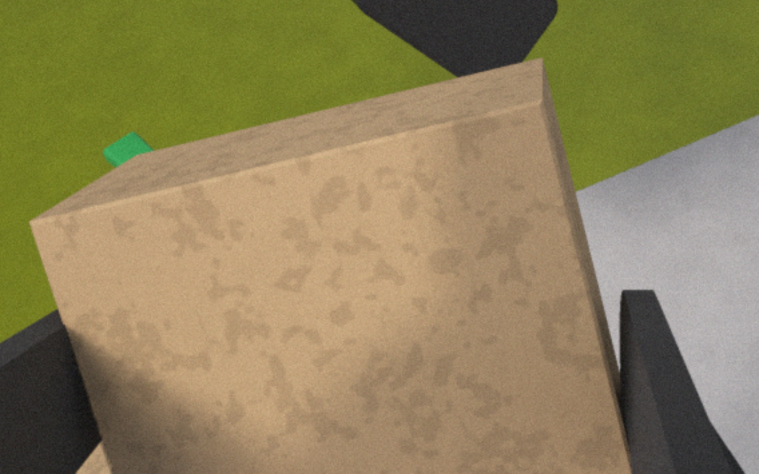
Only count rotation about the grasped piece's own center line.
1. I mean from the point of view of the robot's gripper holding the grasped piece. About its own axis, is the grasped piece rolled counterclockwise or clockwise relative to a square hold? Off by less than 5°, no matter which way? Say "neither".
Counterclockwise
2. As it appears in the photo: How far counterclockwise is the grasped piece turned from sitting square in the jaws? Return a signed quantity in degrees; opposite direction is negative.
13
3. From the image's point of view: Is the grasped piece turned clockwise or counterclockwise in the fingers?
Counterclockwise
